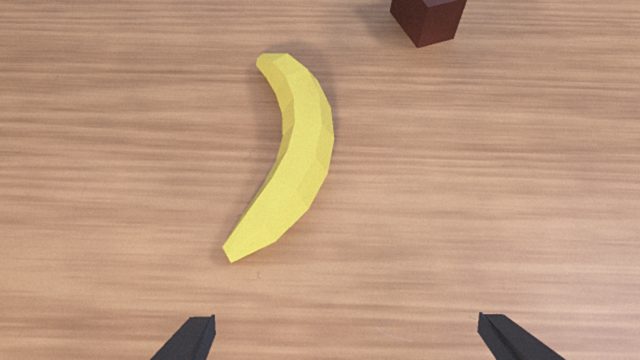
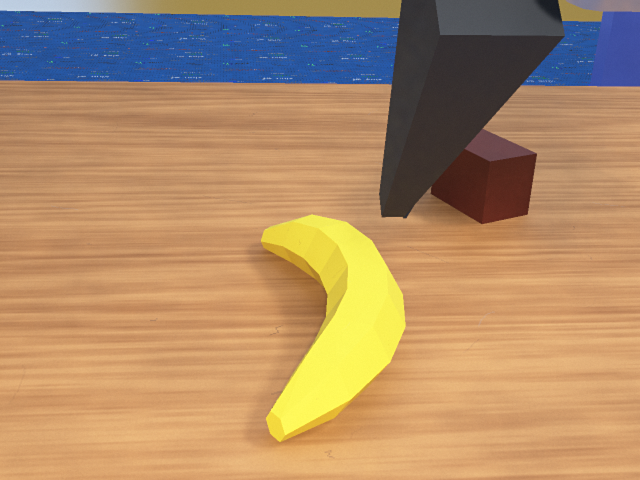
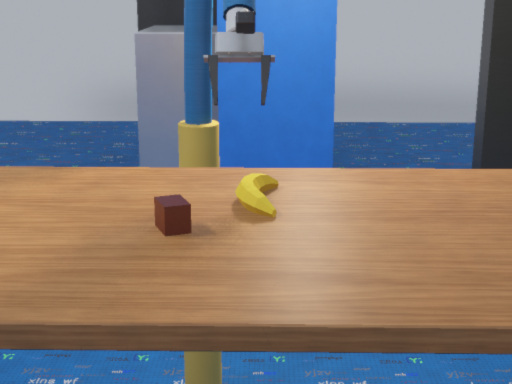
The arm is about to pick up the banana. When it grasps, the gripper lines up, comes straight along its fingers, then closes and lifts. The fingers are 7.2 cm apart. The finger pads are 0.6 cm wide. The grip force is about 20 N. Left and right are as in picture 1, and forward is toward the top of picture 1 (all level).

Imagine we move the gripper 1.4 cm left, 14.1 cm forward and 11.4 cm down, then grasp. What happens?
It's held firmly, and lifts cleanly.

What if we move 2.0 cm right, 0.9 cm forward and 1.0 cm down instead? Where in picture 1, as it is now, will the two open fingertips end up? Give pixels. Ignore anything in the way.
(291, 302) and (524, 300)

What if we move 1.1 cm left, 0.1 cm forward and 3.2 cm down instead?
(200, 342) and (413, 340)

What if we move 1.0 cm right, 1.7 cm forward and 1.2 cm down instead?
(260, 279) and (485, 277)

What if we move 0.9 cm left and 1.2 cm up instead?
(170, 312) and (458, 309)
